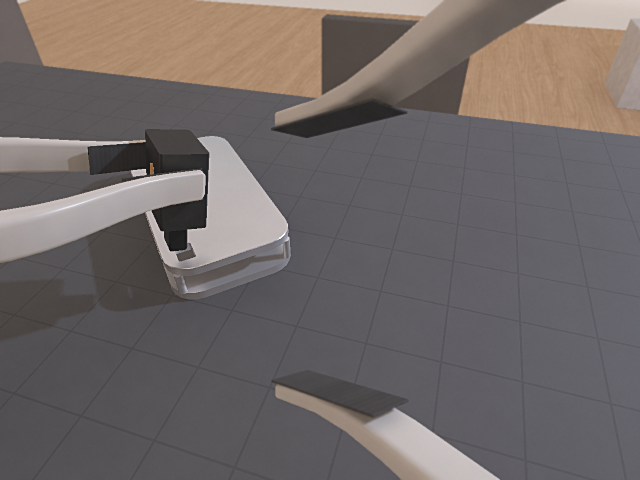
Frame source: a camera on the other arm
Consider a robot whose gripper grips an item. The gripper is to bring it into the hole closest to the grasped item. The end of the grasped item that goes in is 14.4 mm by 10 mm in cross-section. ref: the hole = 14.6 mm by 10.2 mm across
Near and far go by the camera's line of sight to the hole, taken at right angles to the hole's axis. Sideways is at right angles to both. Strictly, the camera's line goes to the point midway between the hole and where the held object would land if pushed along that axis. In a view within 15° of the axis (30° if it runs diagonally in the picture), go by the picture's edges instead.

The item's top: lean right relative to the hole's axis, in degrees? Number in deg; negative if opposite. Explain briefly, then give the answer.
Bottom at (175, 245)
50 mm back along its center line: (176, 161)
If it were straight, that would be at (153, 168)
The difference has a component of 24.3 px right
At about 2.08 px/mm, that's 24.3 / 2.08 = 11.7 mm
Its top leans asin(11.7 / 50) = 14° that way, so its bottom points left
Answer: 14

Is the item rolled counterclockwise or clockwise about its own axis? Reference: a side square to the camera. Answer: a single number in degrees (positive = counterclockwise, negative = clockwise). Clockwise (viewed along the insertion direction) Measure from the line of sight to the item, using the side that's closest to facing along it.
13

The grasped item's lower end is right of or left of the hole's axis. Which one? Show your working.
Bottom at (175, 245), hole at (184, 251)
Gap along the axis ≈ 10.2 mm
Pushed straight in, it lands at (179, 258)
Its miss has a component of 6.7 px left
Scale that way ≈ 1.79 px/mm
Offset = 6.7 / 1.79 = 3.7 mm
Answer: left

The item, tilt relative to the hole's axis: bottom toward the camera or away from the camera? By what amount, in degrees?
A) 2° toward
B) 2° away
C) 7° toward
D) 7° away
C

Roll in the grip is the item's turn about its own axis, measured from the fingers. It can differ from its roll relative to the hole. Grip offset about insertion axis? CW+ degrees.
+13°

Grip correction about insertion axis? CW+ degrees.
-13°

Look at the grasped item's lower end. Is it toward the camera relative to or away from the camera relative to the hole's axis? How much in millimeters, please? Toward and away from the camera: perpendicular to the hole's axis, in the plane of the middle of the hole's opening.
toward, 4.4 mm

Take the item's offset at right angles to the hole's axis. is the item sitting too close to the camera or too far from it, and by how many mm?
too close to the camera, 4.4 mm
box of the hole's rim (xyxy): [173, 242, 196, 262]
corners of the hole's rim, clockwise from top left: (173, 247), (190, 242), (196, 256), (179, 262)
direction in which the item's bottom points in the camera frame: [-0.16, 0.87, 0.47]
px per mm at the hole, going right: 1.8
